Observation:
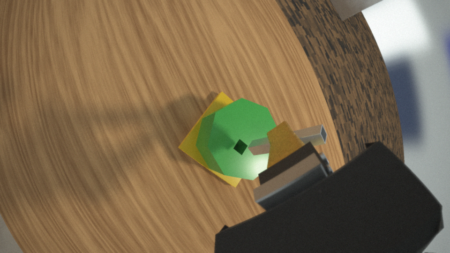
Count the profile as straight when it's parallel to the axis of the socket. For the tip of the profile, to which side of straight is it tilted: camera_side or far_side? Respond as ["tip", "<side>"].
["tip", "camera_side"]
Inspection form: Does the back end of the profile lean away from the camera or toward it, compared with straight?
The back end leans 17° away from the camera.
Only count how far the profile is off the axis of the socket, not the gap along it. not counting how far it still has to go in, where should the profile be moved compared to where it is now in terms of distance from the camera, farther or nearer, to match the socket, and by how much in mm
nearer, 1.9 mm
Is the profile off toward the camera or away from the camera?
away from the camera
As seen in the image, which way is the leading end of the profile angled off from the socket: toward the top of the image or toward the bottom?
bottom
